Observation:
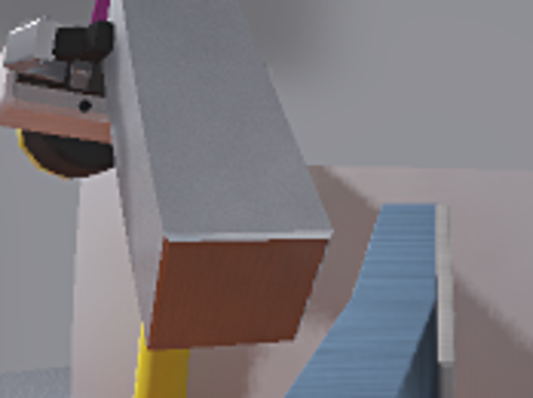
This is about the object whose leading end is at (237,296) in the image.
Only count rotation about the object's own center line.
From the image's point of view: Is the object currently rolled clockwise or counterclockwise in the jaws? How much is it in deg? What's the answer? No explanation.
counterclockwise, 10°
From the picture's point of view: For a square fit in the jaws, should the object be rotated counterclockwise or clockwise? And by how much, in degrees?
clockwise, 10°
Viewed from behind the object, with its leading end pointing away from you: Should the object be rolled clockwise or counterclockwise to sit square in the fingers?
counterclockwise
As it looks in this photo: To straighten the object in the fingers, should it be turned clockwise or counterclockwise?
clockwise
